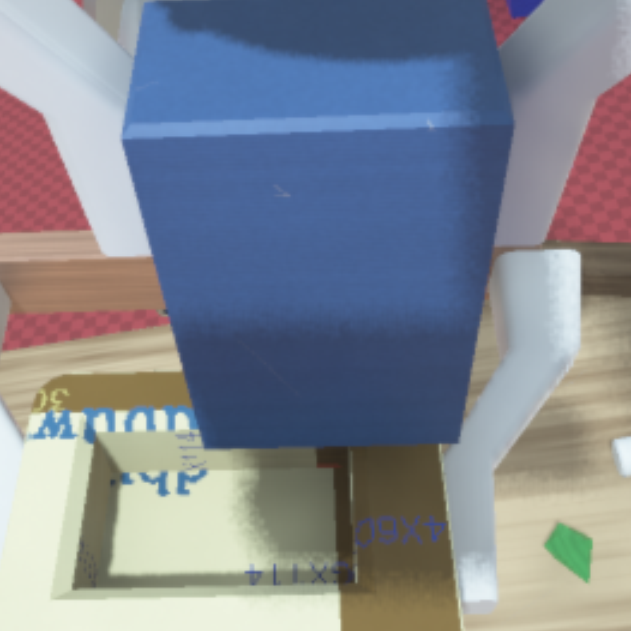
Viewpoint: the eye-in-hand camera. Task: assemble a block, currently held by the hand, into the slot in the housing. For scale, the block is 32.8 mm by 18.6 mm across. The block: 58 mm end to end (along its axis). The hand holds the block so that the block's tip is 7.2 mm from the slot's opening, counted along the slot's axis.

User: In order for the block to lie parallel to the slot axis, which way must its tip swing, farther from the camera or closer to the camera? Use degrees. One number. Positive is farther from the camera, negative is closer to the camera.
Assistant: -1
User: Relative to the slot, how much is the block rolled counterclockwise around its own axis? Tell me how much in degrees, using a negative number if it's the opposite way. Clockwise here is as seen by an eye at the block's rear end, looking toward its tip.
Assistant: 0
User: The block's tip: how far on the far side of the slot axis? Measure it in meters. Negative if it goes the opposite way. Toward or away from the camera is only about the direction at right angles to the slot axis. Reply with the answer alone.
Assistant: 0.010
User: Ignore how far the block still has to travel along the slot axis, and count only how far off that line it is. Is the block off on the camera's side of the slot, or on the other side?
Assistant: the other side
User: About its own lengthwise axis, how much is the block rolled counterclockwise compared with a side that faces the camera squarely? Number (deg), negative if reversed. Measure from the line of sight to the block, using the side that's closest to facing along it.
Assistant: -1
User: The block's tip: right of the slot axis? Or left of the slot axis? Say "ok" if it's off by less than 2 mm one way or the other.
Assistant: Right
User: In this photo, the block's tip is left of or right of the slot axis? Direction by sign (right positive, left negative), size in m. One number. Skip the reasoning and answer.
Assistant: 0.017
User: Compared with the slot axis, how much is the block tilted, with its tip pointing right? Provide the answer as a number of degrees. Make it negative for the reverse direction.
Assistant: 1
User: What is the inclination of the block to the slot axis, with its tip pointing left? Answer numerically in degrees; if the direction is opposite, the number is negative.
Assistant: -1
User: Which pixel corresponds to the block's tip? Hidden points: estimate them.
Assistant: (329, 386)
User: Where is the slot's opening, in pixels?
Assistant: (216, 496)
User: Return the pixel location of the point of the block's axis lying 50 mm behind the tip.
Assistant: (317, 120)
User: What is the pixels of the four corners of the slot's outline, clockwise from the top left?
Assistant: (92, 425), (349, 418), (357, 577), (68, 583)
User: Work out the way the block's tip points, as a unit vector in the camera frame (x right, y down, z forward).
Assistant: [0.05, 0.66, 0.75]
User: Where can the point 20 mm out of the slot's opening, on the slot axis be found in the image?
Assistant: (199, 420)
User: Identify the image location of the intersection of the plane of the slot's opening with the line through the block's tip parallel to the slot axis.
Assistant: (329, 413)
